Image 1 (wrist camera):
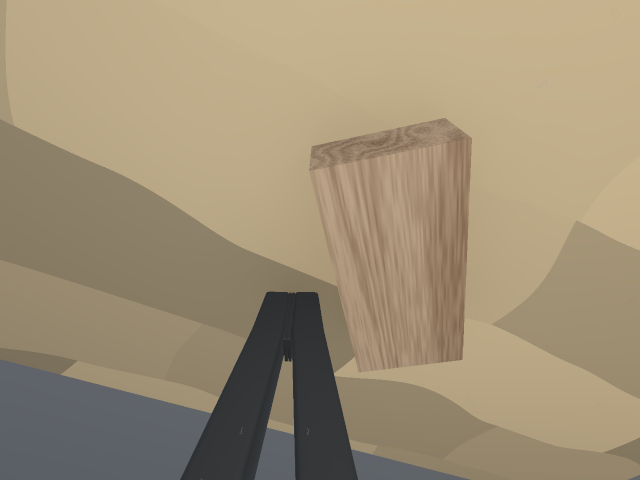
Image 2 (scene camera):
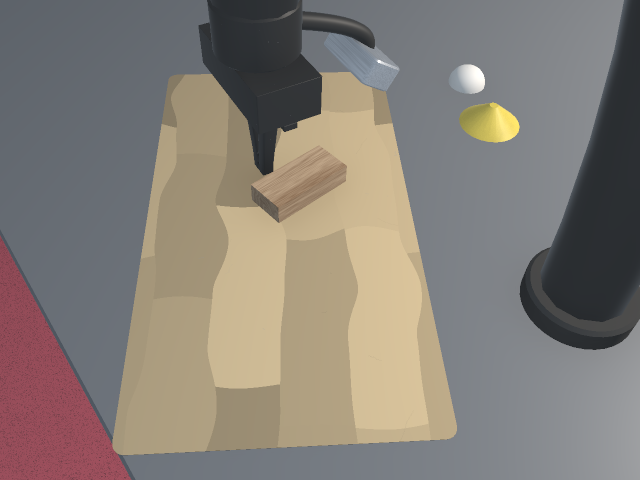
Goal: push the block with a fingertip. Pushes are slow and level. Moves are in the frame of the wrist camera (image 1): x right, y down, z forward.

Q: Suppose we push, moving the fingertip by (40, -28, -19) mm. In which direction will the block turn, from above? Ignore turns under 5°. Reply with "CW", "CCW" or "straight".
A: CW
